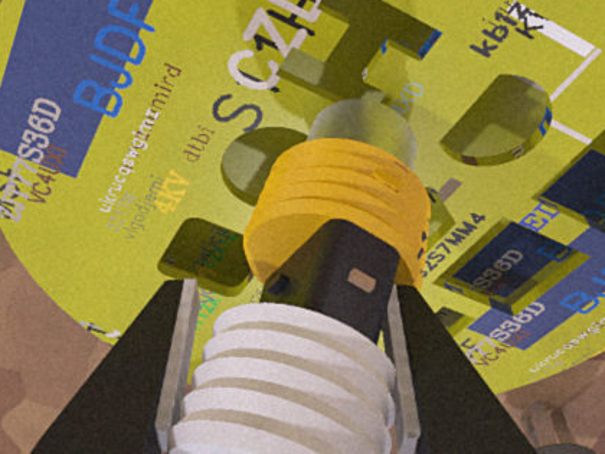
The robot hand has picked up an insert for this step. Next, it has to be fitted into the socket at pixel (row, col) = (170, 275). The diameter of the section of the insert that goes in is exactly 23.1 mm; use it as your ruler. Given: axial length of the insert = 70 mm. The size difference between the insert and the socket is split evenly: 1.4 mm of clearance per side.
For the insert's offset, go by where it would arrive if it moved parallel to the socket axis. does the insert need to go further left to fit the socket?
yes
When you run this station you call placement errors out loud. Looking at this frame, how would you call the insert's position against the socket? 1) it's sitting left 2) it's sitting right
2
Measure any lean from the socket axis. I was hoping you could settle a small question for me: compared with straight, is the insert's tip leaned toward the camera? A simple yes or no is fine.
Yes
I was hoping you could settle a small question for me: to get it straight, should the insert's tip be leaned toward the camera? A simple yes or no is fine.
No
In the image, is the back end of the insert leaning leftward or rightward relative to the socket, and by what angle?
Leftward, 15°
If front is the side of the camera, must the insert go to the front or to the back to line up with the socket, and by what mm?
To the back, 10.8 mm.
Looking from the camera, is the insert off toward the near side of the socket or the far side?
Near side
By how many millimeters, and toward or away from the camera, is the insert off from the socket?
10.8 mm toward the camera.
